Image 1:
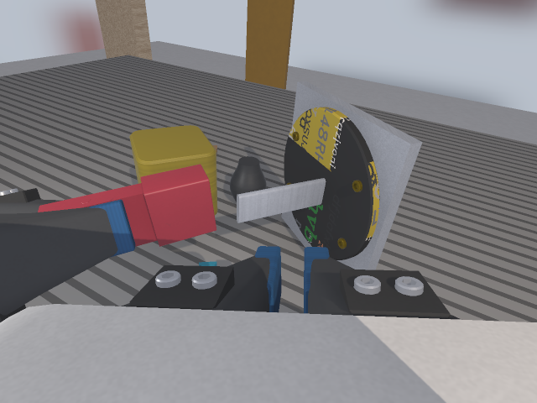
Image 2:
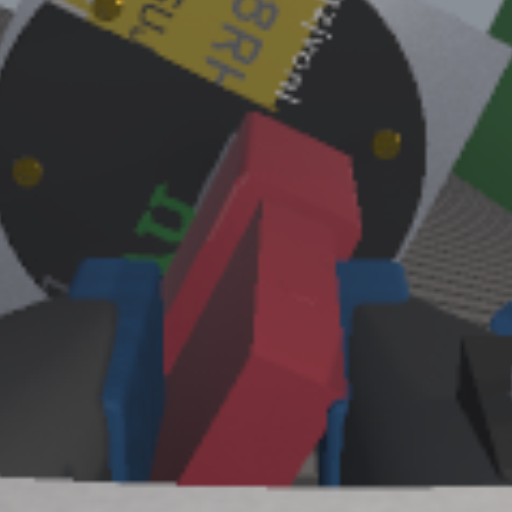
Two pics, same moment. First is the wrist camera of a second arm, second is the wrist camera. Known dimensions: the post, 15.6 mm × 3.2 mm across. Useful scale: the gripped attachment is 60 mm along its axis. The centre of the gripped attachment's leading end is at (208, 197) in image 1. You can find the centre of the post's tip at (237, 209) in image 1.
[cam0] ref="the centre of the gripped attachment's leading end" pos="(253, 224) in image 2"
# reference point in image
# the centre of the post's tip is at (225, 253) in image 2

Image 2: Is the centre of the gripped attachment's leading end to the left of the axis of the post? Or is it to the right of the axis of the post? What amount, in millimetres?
right, 4.0 mm

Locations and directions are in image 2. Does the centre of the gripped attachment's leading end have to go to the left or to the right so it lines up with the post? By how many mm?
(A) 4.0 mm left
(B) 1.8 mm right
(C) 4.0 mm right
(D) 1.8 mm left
A

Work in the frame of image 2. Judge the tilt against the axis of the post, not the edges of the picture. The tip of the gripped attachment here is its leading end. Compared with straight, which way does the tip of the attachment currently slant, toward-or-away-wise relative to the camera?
Toward the camera

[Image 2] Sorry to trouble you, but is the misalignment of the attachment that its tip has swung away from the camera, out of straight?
No

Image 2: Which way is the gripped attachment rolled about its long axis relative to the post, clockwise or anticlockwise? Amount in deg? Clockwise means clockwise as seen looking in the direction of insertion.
anticlockwise, 1°

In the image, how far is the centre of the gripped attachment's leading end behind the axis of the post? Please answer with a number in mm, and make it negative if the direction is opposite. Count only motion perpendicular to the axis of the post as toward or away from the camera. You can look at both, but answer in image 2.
-7.8

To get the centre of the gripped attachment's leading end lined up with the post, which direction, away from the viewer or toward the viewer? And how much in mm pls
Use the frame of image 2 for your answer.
away, 7.8 mm

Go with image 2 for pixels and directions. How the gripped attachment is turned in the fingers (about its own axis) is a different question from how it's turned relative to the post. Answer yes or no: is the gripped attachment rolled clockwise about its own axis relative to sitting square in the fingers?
yes
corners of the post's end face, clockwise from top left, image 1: (236, 193), (239, 197), (238, 224), (236, 220)
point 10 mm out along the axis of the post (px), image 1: (216, 213)
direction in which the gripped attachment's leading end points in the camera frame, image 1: [0.92, -0.25, 0.31]
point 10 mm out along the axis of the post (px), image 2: (226, 277)
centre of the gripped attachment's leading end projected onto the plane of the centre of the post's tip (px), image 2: (250, 196)
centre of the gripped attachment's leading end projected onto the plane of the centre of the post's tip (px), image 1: (237, 192)

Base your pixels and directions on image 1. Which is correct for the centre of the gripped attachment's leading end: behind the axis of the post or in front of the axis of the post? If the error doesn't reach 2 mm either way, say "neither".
in front

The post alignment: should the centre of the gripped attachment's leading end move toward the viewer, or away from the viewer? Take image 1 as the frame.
away
